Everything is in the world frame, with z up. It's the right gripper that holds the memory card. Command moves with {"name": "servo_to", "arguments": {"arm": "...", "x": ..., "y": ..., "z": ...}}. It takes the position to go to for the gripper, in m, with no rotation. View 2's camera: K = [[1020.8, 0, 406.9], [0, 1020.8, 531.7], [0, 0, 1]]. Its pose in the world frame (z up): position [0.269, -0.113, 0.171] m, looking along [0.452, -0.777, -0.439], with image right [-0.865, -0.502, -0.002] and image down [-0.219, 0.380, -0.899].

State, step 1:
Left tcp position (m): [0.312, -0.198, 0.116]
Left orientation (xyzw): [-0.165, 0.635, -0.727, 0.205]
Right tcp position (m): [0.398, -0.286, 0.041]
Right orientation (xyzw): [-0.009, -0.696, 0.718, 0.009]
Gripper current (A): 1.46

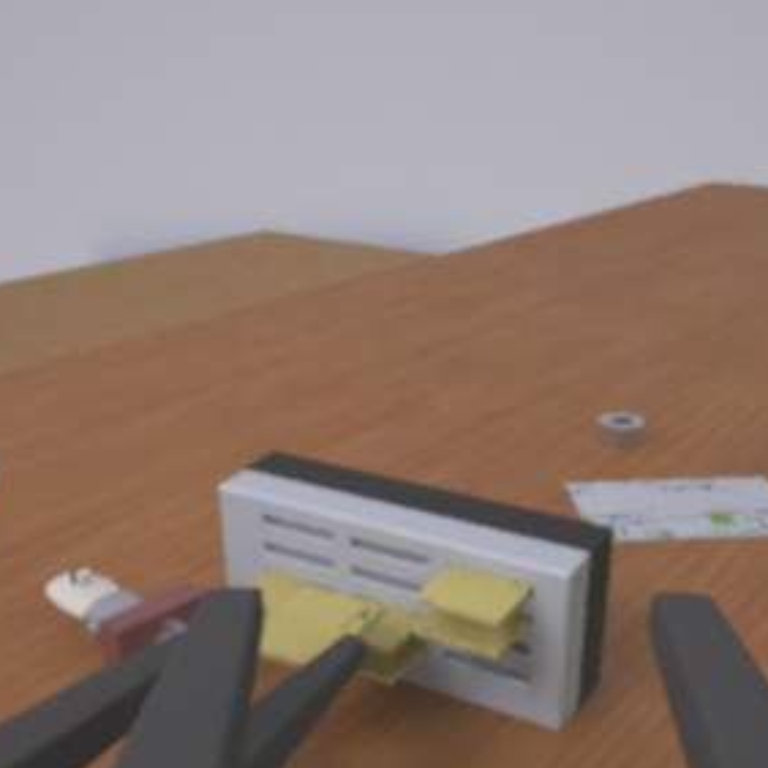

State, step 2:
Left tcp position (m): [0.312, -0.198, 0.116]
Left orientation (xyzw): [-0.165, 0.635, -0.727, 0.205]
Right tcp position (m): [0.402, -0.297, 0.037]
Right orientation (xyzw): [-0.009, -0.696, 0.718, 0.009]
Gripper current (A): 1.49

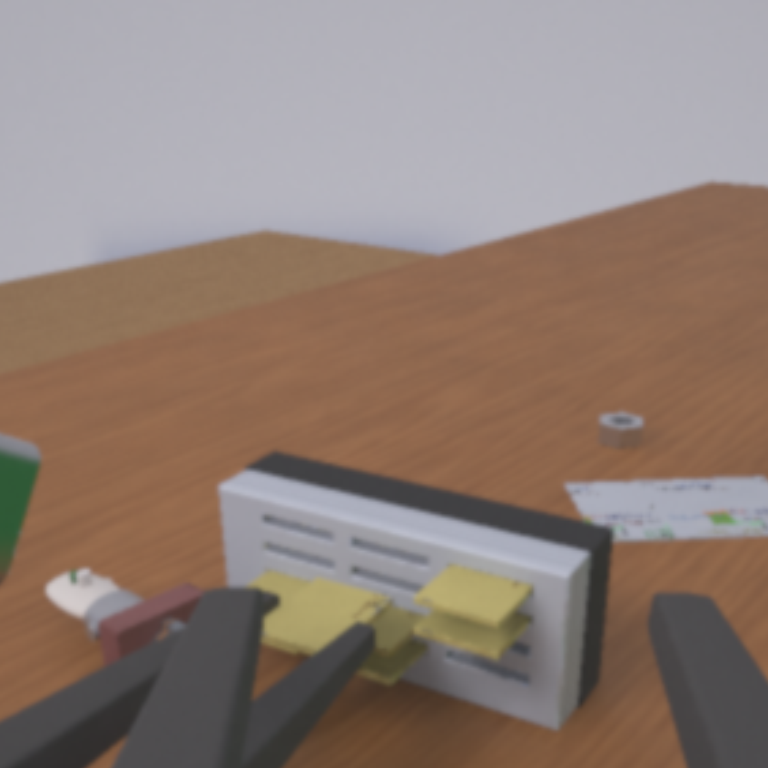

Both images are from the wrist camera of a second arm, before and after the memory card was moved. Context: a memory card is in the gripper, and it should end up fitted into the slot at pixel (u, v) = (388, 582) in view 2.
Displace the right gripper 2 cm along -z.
{"name": "servo_to", "arguments": {"arm": "right", "x": 0.402, "y": -0.297, "z": 0.017}}
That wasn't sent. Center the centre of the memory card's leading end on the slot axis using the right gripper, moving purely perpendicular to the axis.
{"name": "servo_to", "arguments": {"arm": "right", "x": 0.399, "y": -0.297, "z": 0.034}}
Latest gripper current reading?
1.49 A
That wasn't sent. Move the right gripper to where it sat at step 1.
{"name": "servo_to", "arguments": {"arm": "right", "x": 0.398, "y": -0.286, "z": 0.041}}
